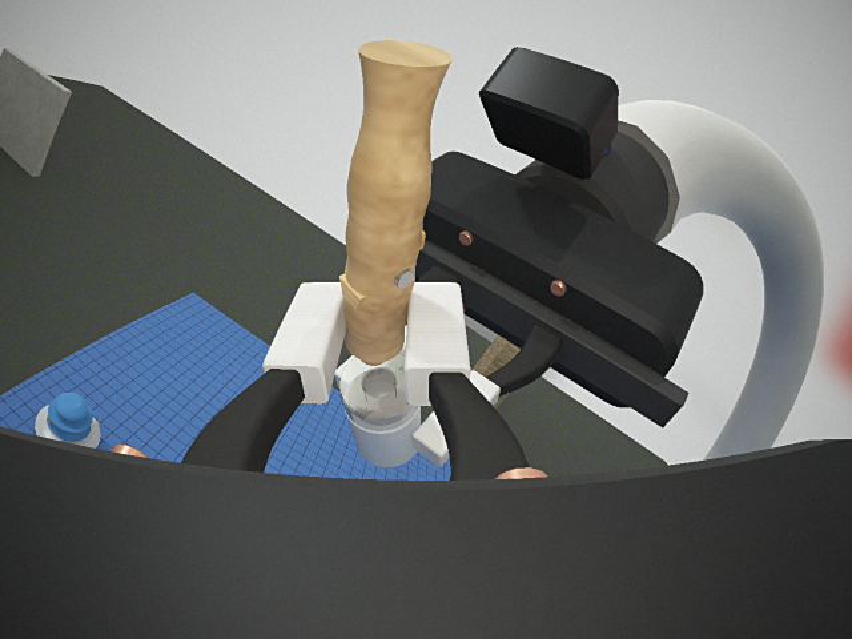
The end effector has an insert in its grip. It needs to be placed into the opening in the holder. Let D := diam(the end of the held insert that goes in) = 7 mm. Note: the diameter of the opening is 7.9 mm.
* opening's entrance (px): (378, 382)
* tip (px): (373, 353)
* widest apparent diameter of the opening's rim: 33 px
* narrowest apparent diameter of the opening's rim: 28 px
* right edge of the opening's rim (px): (395, 379)
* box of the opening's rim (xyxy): [362, 368, 395, 396]
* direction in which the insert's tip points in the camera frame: [-0.15, 0.64, 0.76]
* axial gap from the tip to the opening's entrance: 10 mm
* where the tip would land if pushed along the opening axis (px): (377, 377)
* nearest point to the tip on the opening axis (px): (375, 358)

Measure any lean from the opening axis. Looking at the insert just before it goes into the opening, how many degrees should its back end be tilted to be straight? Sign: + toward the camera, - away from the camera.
-1.7°

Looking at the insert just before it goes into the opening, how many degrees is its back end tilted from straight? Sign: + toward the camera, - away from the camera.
+1.7°

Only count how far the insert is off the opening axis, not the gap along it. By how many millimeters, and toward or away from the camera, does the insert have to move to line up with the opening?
1 mm toward the camera.

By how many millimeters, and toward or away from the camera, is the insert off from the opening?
1 mm away from the camera.

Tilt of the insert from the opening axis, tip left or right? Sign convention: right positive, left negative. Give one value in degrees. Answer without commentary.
-7.7

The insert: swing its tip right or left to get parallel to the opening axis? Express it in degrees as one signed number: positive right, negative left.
+7.7
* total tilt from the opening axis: 7.9°
